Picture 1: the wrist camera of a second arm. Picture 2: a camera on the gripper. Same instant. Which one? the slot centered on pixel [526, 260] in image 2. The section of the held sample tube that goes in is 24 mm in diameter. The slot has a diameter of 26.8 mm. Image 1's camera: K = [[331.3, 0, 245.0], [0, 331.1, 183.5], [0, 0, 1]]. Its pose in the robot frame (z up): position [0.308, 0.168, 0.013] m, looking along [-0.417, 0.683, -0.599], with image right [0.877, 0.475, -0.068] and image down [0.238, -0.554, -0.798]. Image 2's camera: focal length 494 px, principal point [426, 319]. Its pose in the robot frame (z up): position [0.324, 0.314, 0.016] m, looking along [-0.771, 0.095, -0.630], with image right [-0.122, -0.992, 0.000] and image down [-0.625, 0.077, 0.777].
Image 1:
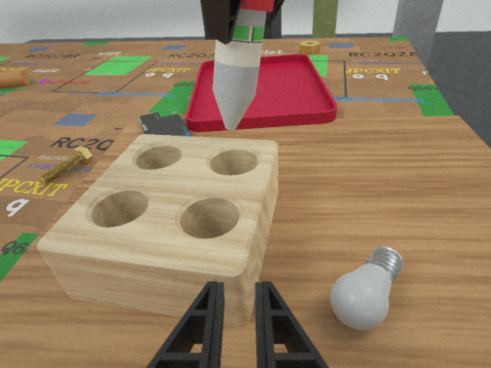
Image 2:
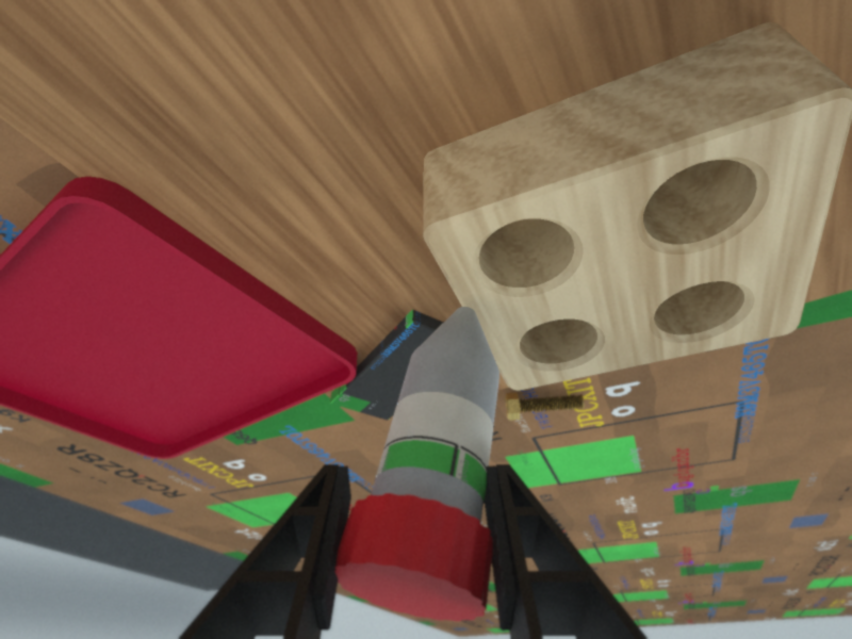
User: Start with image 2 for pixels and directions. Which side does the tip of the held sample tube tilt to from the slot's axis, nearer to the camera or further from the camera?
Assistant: further
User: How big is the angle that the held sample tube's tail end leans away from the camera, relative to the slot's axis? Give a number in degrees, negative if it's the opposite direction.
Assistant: -7
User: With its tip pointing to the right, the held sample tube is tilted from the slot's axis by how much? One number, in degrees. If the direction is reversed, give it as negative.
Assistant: 10
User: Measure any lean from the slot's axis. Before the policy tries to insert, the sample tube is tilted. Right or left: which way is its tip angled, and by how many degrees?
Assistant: Right, 10 degrees
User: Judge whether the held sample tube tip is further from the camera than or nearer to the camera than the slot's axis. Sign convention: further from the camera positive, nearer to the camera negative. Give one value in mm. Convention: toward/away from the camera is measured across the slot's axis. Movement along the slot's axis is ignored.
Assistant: 11
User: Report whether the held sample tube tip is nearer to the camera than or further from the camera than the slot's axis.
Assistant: further
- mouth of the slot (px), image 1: [233, 159]
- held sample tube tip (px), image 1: [230, 128]
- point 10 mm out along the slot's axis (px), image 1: [231, 143]
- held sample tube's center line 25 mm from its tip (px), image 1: [234, 85]
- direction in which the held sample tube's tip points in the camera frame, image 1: [-0.12, 0.86, 0.50]
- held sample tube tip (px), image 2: [465, 313]
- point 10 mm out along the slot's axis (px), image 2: [531, 286]
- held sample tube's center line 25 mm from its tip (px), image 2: [451, 381]
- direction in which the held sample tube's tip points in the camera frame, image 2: [0.20, -0.71, 0.68]
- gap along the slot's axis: 8 mm
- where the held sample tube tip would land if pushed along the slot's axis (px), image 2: [464, 294]
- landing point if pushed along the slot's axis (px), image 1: [231, 139]
